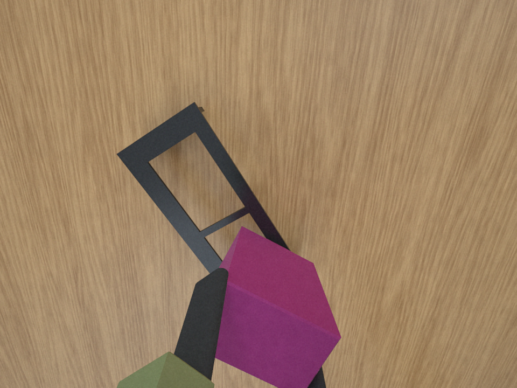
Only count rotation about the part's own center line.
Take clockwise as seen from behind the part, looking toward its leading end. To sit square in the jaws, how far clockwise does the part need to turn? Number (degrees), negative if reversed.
22
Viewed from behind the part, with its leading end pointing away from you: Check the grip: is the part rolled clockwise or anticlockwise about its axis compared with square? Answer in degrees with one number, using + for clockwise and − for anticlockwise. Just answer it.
-22
